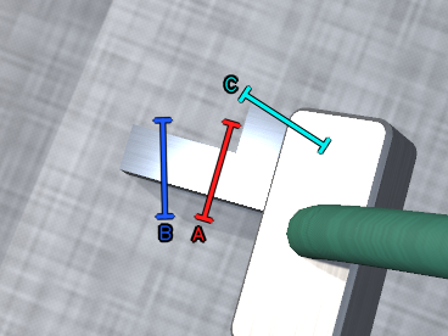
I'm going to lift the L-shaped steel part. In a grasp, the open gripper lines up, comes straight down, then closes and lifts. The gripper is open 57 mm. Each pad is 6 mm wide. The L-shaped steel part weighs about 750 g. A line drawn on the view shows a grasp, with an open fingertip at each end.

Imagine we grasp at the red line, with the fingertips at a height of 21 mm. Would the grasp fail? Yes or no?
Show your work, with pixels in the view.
Open fingertips: [204, 218] and [231, 123]
Way in: clear.
The fingers overlap it by 10 mm from their tips.
Width at the pads: 26 mm
Once gripped, the pads press on it head-on.
Weight: about 750 g
Center of mass: [217, 162], 7 mm horizontally from the middle of where it's gripped
The pads can hold that.
Answer: No
